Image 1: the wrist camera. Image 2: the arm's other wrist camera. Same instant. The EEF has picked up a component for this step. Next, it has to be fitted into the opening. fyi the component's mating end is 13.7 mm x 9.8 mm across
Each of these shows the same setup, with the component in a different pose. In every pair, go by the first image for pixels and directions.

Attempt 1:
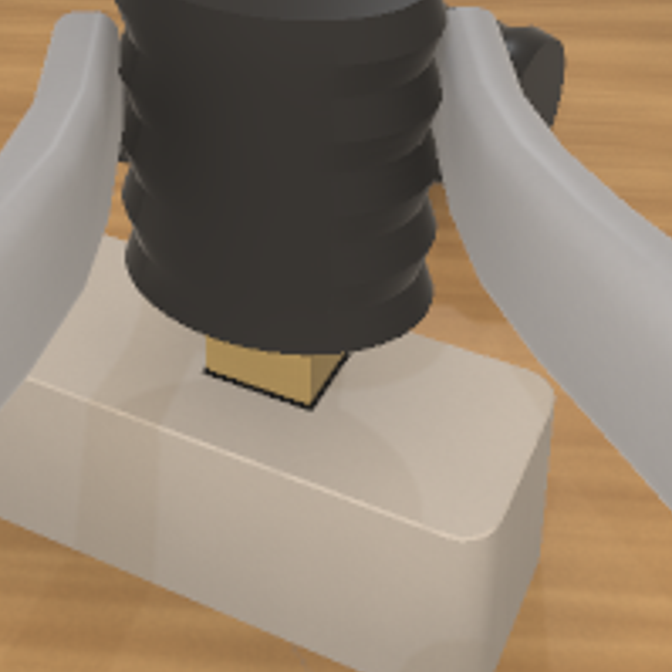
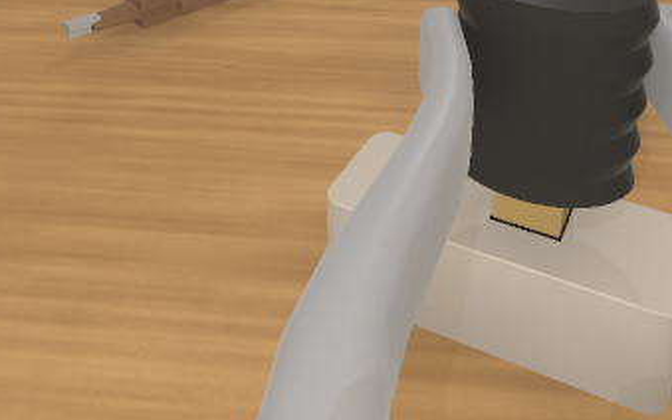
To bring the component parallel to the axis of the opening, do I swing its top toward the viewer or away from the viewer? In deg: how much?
0°
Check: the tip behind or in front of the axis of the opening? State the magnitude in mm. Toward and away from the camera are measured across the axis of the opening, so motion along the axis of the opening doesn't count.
0 mm
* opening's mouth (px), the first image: (276, 363)
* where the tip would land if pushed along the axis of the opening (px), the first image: (276, 363)

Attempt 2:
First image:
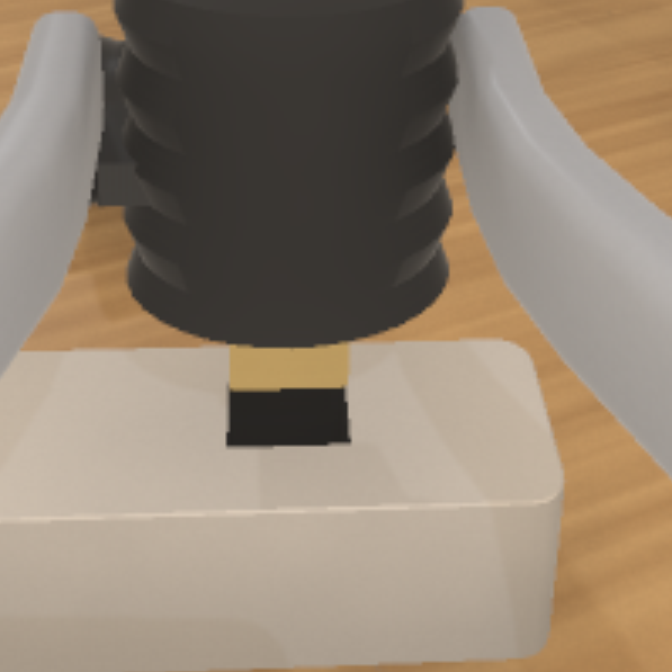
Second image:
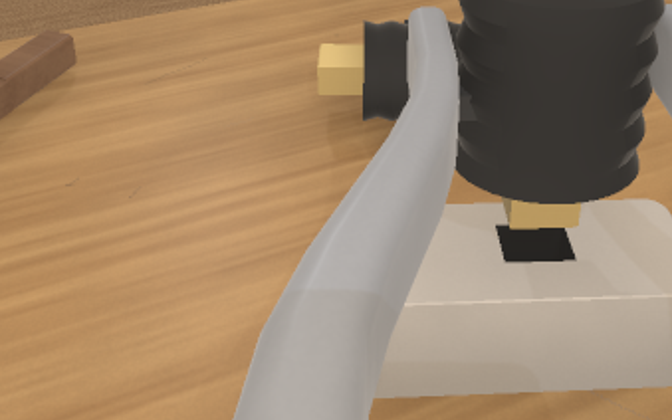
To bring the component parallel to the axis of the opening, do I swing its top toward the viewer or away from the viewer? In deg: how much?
0°
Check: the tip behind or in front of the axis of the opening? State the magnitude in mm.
0 mm
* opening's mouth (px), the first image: (287, 413)
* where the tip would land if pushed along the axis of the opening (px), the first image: (287, 413)

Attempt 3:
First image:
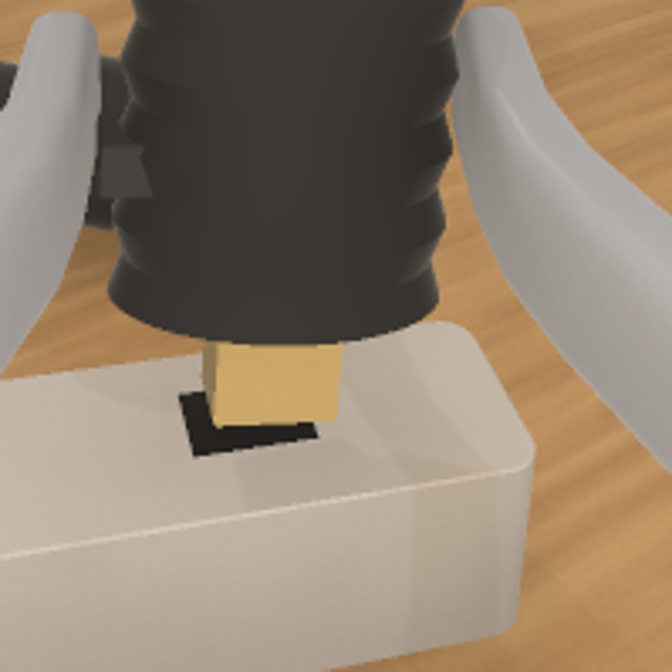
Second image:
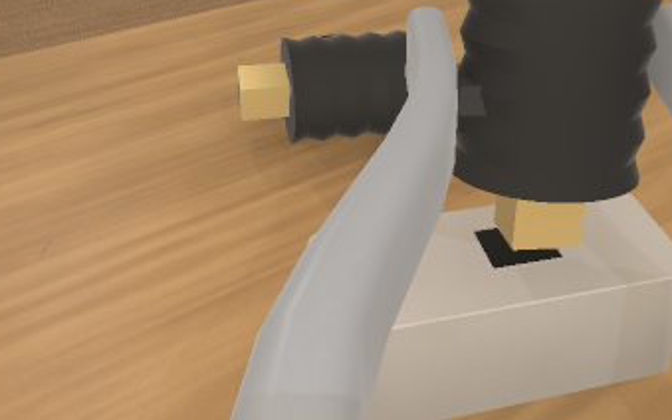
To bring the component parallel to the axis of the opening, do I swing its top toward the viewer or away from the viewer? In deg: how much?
toward, 11°
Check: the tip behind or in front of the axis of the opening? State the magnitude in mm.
in front, 4 mm
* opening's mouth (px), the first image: (247, 415)
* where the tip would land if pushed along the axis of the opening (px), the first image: (265, 442)

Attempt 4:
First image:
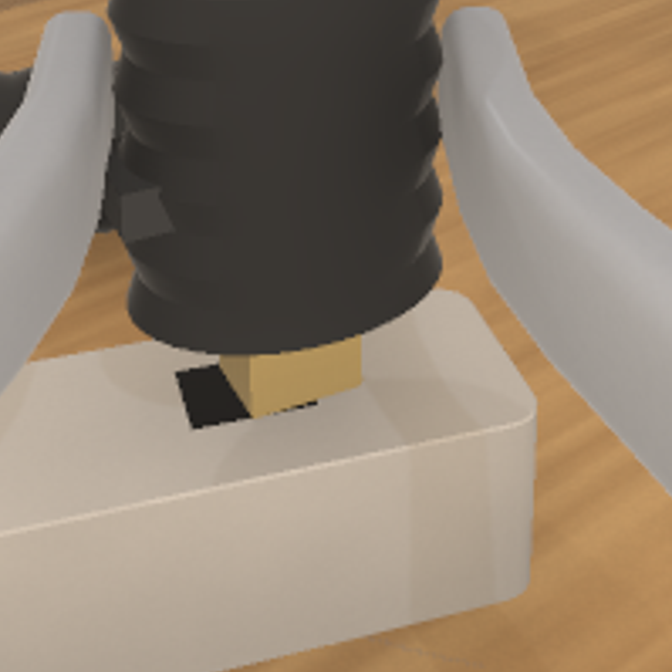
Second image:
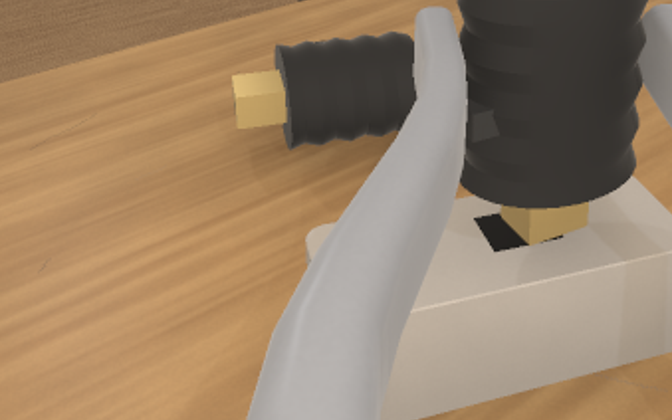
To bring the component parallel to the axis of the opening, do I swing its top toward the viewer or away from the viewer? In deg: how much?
toward, 1°
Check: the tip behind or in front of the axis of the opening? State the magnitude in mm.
behind, 1 mm
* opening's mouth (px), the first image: (245, 388)
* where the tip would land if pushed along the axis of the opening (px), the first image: (290, 381)
